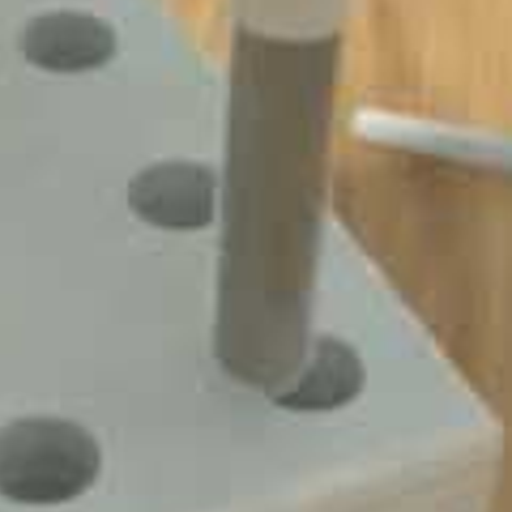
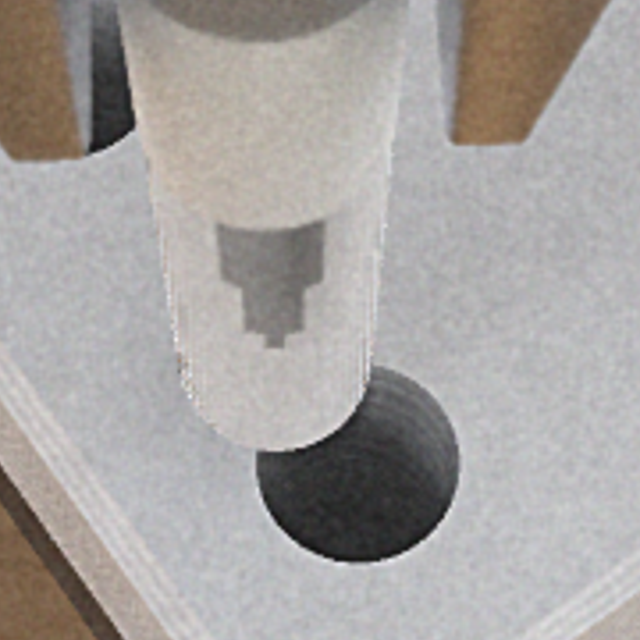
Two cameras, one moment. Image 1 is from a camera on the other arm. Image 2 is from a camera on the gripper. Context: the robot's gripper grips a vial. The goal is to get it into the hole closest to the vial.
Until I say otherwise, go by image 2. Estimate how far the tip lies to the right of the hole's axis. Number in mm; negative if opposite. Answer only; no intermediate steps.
-3.9
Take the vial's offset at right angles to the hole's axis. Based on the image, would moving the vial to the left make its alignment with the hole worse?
Yes
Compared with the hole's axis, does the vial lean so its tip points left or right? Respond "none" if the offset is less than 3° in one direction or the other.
none
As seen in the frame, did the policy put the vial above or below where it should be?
Above
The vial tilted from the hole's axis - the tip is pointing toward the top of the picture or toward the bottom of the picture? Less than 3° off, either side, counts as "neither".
neither
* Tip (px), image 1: (258, 363)
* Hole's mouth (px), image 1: (308, 370)
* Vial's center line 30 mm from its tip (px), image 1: (283, 77)
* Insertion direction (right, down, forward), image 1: [-0.08, 0.68, 0.72]
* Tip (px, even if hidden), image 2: (275, 362)
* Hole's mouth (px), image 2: (357, 462)
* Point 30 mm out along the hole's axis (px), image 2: (371, 298)
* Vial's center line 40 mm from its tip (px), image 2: (265, 71)
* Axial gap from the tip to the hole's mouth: 3.9 mm
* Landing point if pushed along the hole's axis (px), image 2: (276, 381)
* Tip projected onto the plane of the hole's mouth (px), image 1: (255, 396)
